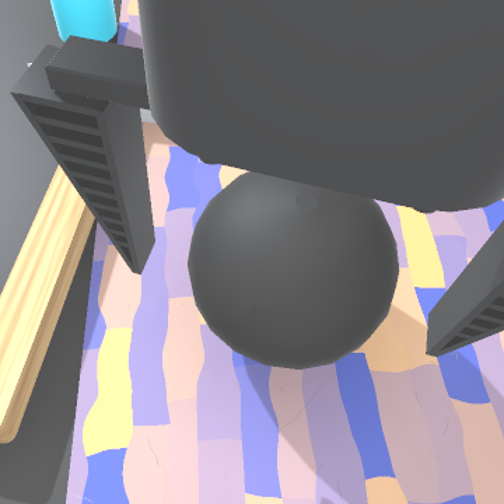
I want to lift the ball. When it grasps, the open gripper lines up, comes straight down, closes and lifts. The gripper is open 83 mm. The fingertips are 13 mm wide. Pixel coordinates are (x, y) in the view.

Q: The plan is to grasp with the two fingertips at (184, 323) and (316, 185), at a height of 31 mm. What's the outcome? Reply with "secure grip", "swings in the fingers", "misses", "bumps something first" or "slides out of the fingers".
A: secure grip
